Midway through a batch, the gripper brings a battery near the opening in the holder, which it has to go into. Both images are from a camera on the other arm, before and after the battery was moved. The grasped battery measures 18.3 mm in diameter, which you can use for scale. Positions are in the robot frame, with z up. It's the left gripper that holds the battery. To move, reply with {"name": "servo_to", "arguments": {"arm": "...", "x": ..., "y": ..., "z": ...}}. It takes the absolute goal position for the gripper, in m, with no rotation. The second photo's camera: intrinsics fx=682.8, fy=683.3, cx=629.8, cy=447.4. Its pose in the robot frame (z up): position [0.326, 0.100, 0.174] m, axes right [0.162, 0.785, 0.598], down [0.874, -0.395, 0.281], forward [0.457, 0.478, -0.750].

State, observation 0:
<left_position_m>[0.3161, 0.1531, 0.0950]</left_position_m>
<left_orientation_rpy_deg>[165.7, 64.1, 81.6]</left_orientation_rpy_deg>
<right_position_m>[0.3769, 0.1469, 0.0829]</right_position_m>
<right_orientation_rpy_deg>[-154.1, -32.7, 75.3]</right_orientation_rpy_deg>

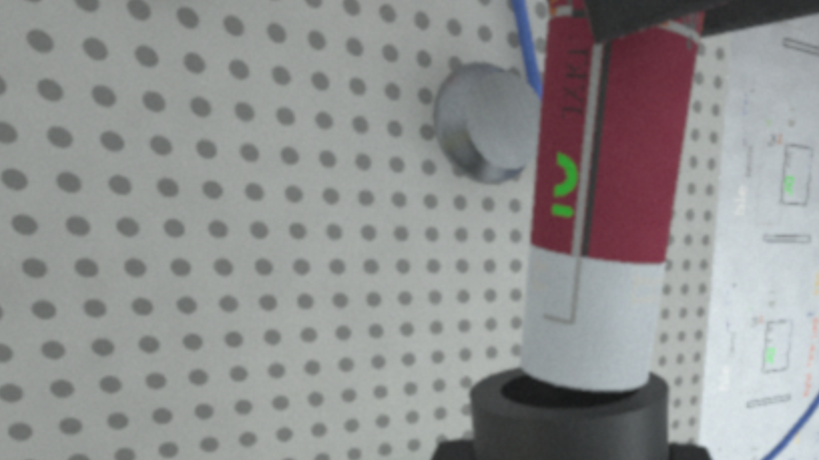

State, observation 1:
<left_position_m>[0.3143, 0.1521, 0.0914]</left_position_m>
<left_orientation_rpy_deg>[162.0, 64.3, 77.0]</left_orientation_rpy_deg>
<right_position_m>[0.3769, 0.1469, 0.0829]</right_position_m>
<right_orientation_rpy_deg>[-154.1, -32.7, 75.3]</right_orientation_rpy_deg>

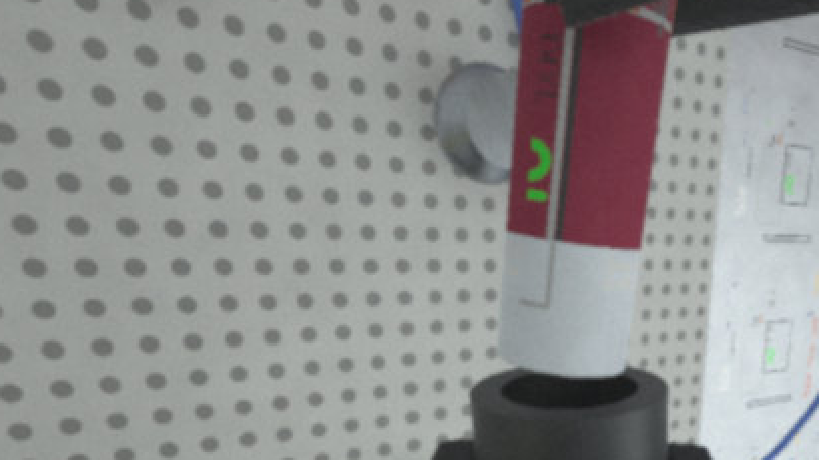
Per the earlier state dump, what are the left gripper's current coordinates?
[0.3143, 0.1521, 0.0914]
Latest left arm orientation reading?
[162.0, 64.3, 77.0]
